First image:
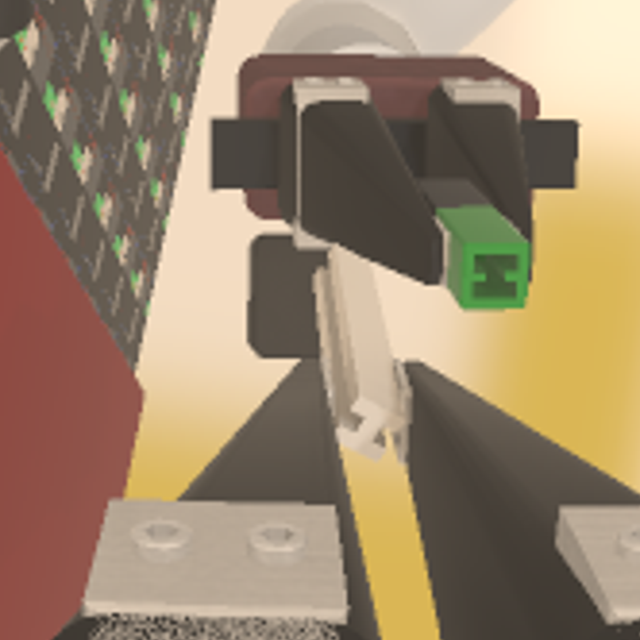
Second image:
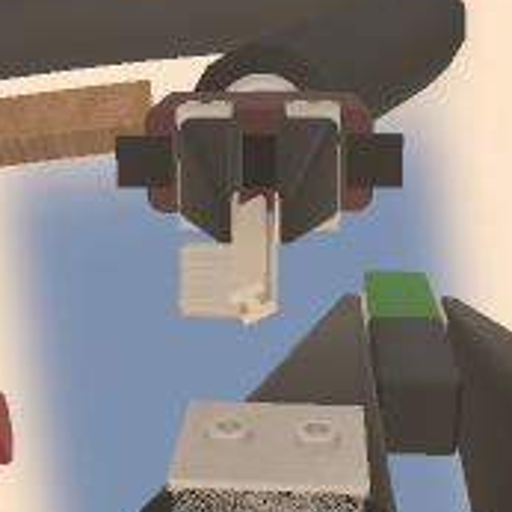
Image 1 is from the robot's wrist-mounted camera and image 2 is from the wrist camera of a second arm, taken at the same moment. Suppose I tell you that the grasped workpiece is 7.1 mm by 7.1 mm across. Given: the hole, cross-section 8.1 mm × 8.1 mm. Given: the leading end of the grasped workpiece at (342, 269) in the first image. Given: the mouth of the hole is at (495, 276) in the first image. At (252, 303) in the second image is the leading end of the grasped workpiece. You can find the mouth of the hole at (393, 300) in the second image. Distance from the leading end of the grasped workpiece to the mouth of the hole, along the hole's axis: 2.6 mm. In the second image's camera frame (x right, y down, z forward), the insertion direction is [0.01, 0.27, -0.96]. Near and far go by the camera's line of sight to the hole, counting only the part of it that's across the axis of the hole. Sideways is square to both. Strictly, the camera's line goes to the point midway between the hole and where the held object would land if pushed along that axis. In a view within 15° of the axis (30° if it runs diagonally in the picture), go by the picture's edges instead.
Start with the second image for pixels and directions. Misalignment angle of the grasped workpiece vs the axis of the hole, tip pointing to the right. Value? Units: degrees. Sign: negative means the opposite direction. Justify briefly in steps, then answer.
Tip at (252, 303)
50 mm back along its center line: (256, 222)
If it were straight, that would be at (266, 237)
The difference has a component of 10.6 px to the left
At about 4.09 px/mm, that's 10.6 / 4.09 = 2.6 mm
Its back end leans asin(2.6 / 50) = 3° that way, so its tip points to the right
Answer: 3

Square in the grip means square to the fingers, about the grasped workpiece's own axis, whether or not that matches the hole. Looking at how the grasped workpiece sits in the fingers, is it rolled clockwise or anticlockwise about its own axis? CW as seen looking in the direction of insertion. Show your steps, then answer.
Across its tip, its midline runs from (236, 311) to (268, 295)
Square in the fingers, that would run from (234, 303) to (270, 303)
So it's rolled about 28° clockwise
Answer: clockwise

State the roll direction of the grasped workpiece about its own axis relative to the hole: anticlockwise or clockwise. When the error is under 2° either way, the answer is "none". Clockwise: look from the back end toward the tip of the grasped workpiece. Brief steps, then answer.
Across its tip, its midline runs from (236, 311) to (268, 295)
Matched to the hole, that would run from (234, 303) to (270, 303)
So it's rolled about 29° clockwise
Answer: clockwise

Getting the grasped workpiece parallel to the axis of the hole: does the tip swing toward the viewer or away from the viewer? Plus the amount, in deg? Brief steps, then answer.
Tip at (252, 303)
50 mm back along its center line: (256, 222)
If it were straight, that would be at (266, 237)
The difference has a component of 14.6 px toward the viewer
At about 3.97 px/mm, that's 14.6 / 3.97 = 3.7 mm
Its back end leans asin(3.7 / 50) = 4° that way, so its tip points away from the viewer
Answer: toward, 4°
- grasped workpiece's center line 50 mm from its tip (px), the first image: (364, 401)
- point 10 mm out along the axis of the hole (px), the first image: (509, 294)
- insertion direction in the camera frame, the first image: [-0.04, -0.29, 0.95]
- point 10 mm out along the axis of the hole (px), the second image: (390, 285)
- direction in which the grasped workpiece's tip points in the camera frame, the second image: [0.06, 0.34, -0.94]
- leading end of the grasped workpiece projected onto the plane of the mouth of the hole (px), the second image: (251, 307)
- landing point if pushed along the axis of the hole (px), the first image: (340, 265)
